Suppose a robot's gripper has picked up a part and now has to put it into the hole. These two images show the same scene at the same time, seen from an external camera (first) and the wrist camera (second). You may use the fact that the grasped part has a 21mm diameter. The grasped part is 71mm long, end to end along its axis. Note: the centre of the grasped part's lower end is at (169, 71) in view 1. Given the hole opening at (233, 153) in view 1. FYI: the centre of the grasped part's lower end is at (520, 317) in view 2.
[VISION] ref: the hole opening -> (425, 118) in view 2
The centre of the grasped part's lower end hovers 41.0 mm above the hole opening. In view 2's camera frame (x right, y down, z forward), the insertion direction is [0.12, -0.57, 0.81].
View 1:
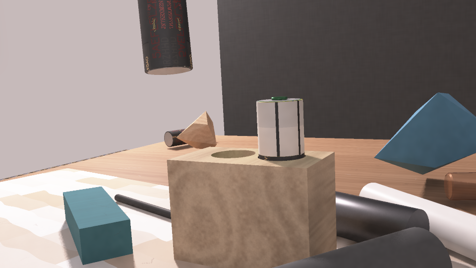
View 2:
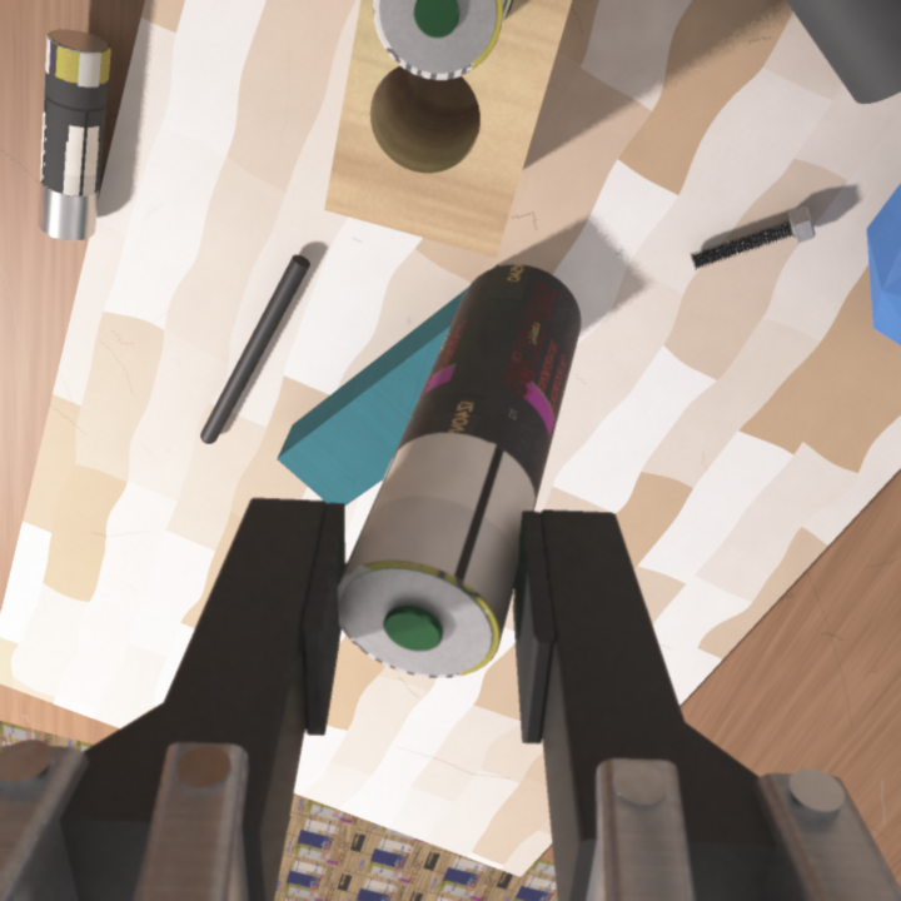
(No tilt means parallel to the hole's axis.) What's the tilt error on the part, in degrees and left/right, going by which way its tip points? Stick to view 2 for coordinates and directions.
5° right

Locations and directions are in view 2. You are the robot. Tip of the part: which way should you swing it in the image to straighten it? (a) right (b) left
b

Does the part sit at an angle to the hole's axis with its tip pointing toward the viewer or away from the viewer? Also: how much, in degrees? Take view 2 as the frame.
toward, 6 deg

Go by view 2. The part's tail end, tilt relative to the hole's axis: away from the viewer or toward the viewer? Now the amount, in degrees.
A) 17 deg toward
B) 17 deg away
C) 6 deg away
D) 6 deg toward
C
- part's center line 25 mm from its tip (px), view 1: (163, 14)
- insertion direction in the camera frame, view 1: [0.05, 0.99, 0.13]
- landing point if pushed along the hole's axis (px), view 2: (533, 224)

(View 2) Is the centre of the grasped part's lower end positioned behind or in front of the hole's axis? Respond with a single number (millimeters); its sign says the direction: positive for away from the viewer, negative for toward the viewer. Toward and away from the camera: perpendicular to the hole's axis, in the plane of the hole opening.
15

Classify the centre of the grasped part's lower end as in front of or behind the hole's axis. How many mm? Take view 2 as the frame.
behind, 15 mm
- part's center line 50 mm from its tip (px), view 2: (453, 512)
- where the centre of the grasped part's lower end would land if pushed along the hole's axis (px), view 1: (175, 162)
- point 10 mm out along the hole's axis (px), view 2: (417, 134)

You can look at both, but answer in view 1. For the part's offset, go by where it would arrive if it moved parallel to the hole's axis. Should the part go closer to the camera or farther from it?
Farther

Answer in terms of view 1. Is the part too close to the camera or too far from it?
Too close
